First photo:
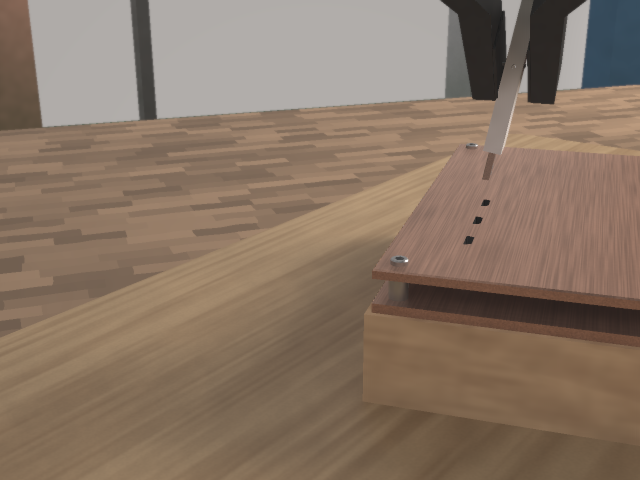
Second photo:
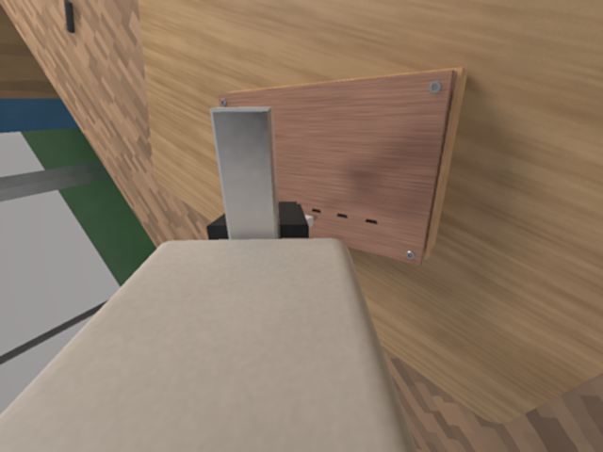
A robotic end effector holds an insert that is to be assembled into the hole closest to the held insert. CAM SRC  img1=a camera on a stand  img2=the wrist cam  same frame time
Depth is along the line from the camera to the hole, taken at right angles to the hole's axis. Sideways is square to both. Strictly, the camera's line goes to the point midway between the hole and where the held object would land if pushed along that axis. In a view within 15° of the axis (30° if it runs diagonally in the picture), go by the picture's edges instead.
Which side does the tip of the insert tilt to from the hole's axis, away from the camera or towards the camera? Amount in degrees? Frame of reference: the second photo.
Away, 9°

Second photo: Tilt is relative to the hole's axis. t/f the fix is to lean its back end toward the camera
false

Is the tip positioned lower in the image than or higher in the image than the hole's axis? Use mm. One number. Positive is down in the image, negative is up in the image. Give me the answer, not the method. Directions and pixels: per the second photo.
2

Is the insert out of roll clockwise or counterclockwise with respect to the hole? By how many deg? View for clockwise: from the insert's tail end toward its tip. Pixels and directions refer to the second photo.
0°

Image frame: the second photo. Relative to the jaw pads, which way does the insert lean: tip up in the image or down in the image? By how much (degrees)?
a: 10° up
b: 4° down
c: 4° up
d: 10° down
d

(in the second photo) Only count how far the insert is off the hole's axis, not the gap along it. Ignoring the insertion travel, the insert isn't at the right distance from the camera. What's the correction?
Move it farther from the camera.

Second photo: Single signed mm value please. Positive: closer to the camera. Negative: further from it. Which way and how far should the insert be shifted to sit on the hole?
-3
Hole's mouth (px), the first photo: x=485, y=202
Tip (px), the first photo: x=486, y=176
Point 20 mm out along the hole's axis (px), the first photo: x=490, y=137
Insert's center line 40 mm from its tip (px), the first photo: x=521, y=41
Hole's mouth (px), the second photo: x=316, y=210
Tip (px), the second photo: x=312, y=216
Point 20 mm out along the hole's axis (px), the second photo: x=297, y=222
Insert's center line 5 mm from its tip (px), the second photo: x=308, y=218
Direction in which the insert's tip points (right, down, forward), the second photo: [0.51, -0.21, 0.84]
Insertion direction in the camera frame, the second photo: [0.56, -0.37, 0.74]
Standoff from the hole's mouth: 9 mm
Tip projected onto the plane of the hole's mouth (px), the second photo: x=320, y=211
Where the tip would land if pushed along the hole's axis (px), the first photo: x=484, y=205
